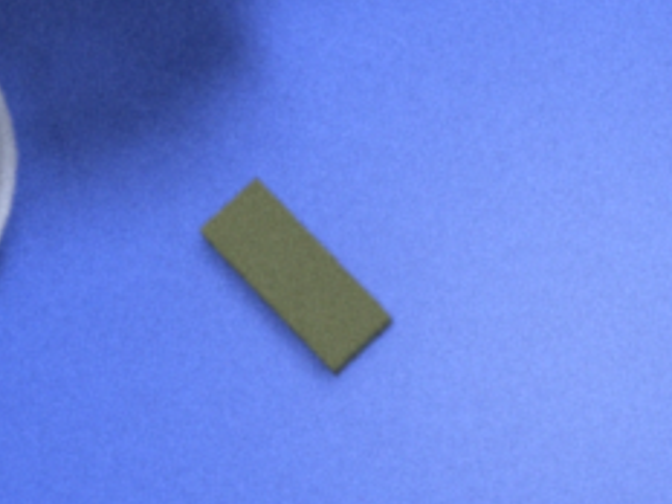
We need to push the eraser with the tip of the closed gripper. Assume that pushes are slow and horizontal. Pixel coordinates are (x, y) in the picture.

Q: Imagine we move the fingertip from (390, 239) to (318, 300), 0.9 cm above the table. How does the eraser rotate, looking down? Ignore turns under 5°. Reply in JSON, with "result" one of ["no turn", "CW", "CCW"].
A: {"result": "CW"}
